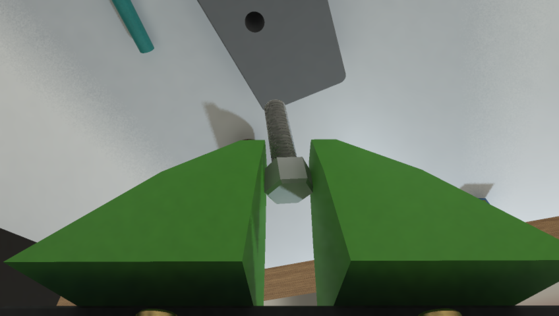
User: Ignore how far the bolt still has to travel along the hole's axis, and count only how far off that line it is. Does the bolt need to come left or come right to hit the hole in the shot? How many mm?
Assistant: Left, 4.6 mm

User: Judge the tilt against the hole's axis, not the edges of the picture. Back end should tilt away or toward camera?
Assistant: toward

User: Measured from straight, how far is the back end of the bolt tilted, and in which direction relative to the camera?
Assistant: 4°, away from the camera

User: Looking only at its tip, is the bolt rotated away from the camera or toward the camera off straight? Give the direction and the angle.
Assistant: Toward the camera, 4°

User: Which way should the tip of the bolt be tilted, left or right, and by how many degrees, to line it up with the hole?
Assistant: Right, 2 degrees

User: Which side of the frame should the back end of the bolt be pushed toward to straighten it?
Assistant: Left

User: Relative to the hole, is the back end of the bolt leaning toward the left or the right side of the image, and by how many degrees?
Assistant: Toward the right side, 2 degrees

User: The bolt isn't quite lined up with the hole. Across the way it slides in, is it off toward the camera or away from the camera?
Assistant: away

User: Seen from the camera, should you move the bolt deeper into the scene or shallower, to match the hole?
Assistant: Shallower

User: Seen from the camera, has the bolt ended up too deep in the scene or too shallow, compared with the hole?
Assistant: Too deep
